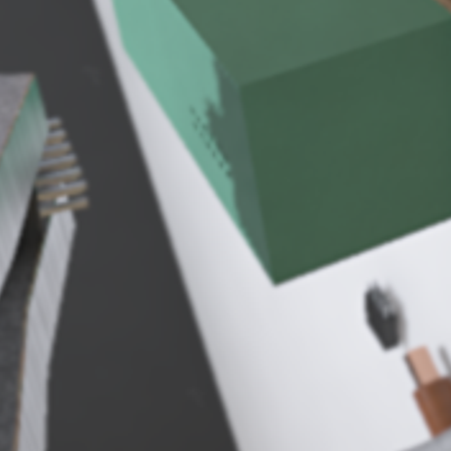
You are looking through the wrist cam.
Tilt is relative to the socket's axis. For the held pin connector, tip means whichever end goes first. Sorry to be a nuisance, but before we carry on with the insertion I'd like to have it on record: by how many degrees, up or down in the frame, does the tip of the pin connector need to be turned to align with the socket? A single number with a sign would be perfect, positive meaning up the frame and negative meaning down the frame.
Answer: +5.6°
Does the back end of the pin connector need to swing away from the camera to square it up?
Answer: Yes
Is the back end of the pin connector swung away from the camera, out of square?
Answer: No
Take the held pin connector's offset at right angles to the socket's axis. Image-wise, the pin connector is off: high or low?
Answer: High
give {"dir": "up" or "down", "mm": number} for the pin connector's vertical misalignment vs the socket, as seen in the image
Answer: {"dir": "up", "mm": 3.1}
